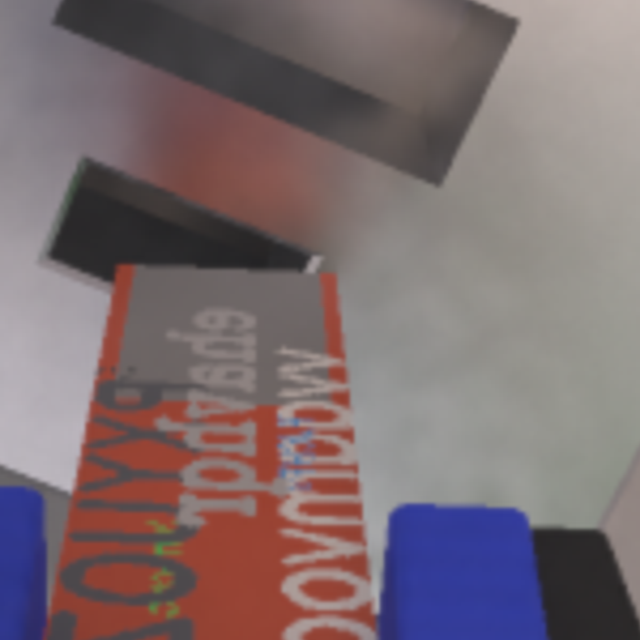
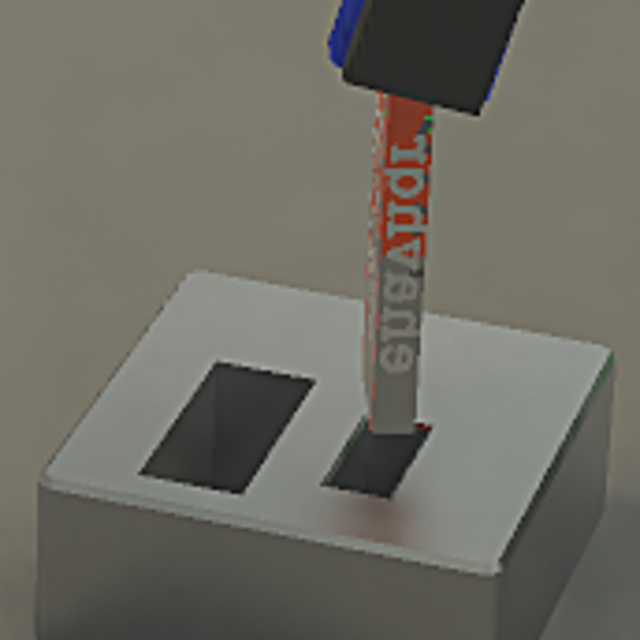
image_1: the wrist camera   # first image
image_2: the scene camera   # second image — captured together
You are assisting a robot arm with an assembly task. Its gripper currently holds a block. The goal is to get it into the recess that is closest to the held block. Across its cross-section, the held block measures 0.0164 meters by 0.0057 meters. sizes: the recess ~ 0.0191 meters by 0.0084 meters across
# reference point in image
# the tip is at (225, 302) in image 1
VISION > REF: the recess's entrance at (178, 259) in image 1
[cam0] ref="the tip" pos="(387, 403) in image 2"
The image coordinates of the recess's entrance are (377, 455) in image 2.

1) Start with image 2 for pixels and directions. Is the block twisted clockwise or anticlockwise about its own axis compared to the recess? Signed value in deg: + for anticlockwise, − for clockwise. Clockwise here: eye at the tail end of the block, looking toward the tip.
21
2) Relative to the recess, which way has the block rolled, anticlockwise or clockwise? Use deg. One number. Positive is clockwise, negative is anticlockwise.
-21
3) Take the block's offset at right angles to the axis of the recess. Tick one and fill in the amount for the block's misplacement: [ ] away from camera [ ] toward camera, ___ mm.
Away from camera, 3.9 mm
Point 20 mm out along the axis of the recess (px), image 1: (168, 353)
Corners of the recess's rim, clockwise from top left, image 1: (86, 165), (312, 259), (268, 351), (45, 260)
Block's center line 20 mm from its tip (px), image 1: (221, 406)
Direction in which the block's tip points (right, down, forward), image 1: [0.02, -0.28, 0.96]
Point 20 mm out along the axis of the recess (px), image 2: (385, 321)
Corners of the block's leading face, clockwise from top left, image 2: (365, 375), (400, 375), (410, 433), (374, 433)
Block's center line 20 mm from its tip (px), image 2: (395, 269)
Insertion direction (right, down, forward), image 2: [-0.05, 0.89, 0.45]
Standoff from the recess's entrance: 0.56 cm
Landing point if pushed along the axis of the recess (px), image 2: (385, 440)
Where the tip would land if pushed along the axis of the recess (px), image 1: (226, 277)
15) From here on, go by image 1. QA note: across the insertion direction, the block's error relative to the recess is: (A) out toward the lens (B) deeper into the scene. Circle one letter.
B
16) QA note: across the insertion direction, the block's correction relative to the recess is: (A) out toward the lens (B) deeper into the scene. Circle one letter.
A
